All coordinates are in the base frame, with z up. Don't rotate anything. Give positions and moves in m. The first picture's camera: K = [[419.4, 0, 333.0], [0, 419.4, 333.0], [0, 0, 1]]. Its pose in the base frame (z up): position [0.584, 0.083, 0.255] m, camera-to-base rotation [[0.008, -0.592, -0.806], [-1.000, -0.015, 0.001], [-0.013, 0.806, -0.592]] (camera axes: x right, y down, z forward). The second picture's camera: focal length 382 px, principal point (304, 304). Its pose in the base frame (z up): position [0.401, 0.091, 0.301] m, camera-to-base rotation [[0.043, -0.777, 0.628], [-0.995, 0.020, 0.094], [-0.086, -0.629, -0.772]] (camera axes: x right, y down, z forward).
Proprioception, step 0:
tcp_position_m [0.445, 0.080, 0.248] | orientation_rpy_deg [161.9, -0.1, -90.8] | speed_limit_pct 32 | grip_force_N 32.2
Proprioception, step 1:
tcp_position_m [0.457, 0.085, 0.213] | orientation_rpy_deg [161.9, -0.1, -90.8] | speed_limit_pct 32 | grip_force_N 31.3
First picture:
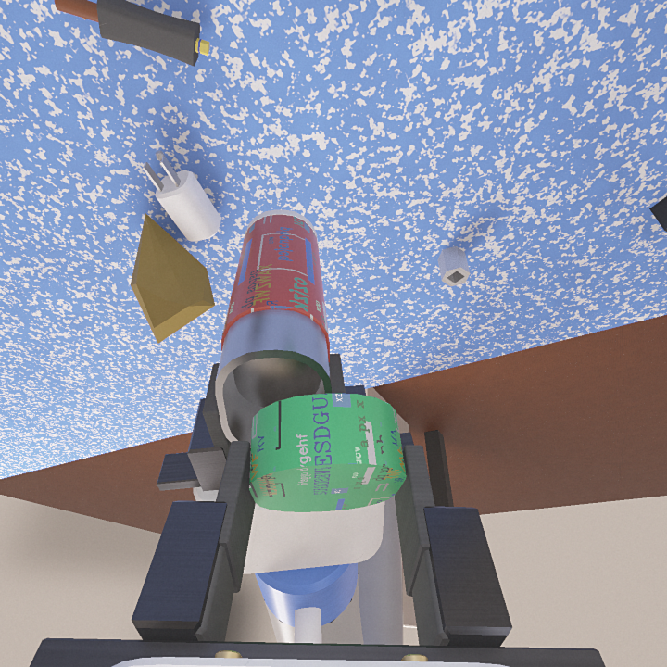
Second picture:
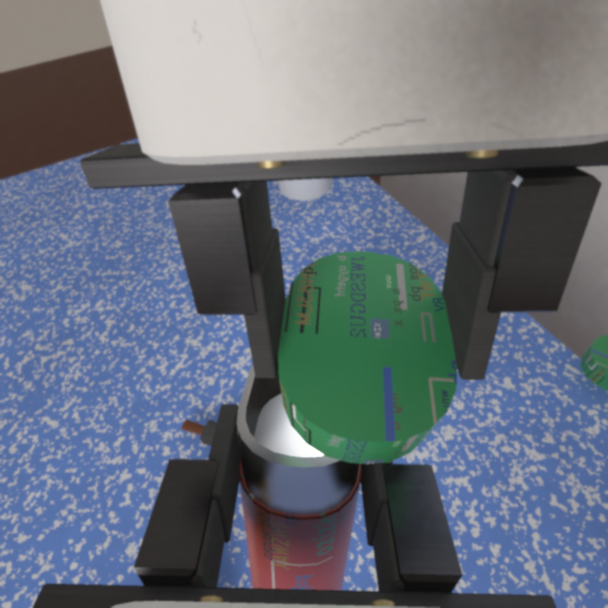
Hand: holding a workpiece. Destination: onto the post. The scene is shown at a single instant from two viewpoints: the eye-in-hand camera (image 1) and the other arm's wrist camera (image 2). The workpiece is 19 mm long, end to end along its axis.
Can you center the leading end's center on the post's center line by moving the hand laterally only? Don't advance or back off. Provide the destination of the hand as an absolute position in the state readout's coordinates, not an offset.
[0.456, 0.101, 0.215]
